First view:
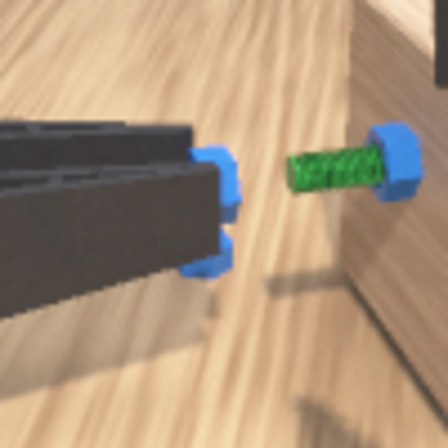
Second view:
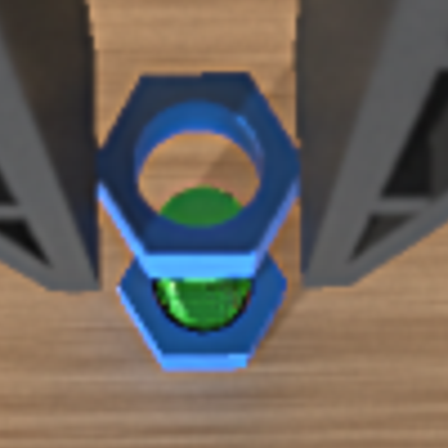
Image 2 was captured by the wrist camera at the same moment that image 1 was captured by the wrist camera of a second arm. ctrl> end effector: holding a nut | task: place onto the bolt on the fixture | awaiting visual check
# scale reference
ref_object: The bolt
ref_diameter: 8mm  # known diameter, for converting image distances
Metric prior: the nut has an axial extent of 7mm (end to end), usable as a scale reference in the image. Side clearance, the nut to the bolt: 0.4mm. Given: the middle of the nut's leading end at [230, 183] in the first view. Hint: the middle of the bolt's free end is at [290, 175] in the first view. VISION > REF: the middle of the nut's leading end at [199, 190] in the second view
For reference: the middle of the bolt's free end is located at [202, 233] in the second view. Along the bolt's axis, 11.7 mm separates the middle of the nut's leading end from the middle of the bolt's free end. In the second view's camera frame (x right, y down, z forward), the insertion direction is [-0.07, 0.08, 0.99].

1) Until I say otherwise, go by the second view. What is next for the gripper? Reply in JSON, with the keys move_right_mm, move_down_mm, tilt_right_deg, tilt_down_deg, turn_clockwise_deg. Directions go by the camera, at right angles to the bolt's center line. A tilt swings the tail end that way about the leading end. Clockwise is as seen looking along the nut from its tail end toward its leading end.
{"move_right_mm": 0.3, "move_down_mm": 0.1, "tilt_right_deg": 0, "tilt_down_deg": 0, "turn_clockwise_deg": 0}
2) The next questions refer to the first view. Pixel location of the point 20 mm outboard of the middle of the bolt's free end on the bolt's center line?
[187, 188]
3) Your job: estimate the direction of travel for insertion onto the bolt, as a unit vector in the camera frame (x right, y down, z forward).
[0.96, -0.14, 0.23]
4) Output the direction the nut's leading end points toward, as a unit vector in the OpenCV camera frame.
[0.96, -0.14, 0.23]
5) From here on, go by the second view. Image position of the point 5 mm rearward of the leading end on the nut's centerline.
[198, 171]
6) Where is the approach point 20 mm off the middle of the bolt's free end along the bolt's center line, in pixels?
[202, 159]
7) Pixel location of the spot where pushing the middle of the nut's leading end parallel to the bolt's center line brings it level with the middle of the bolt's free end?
[199, 231]
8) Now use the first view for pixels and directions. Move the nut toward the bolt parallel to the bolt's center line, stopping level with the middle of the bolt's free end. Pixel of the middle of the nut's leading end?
[290, 176]
